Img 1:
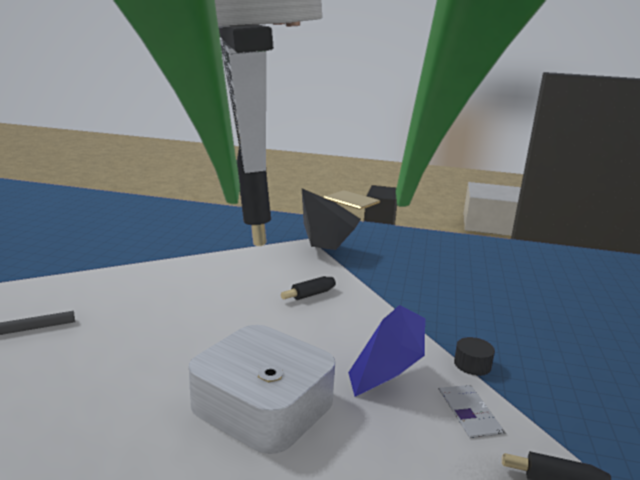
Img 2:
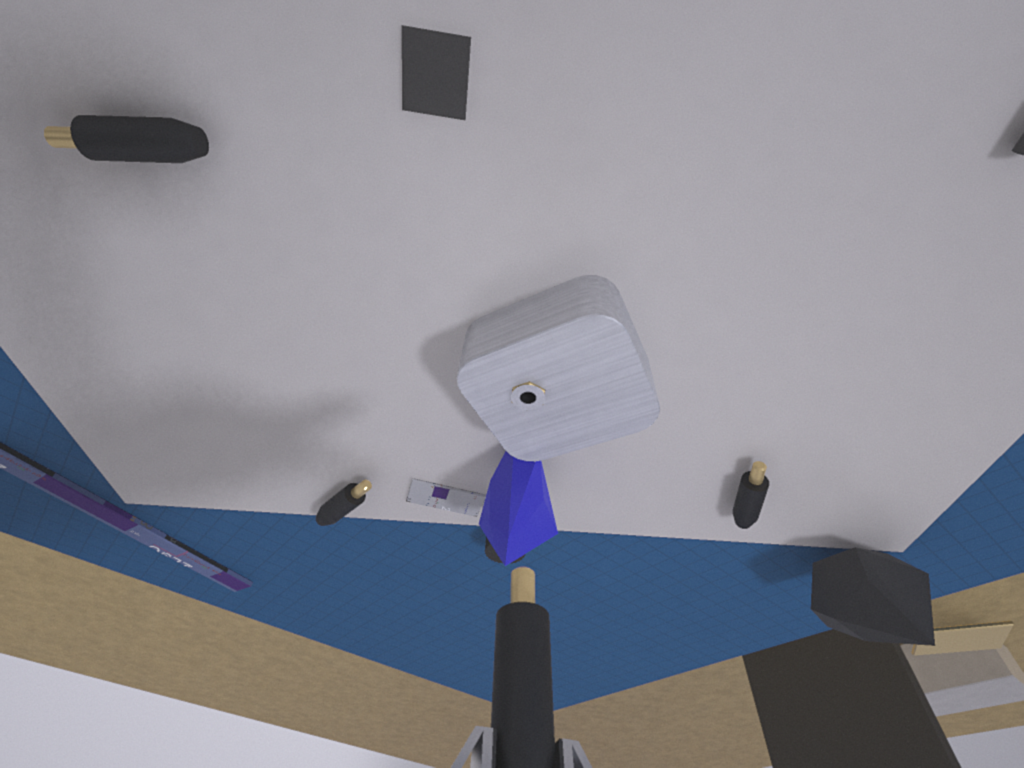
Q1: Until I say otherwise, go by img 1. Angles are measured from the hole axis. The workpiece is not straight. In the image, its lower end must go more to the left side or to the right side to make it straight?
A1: left

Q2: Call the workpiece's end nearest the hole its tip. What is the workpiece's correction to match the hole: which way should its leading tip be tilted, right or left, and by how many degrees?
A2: Left, 6 degrees

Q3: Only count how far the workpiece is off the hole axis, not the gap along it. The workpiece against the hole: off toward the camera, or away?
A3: toward the camera

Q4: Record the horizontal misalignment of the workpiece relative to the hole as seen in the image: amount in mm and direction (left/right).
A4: 5 mm left

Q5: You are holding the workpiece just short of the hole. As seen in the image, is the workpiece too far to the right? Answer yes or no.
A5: No

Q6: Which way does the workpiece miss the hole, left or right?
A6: left
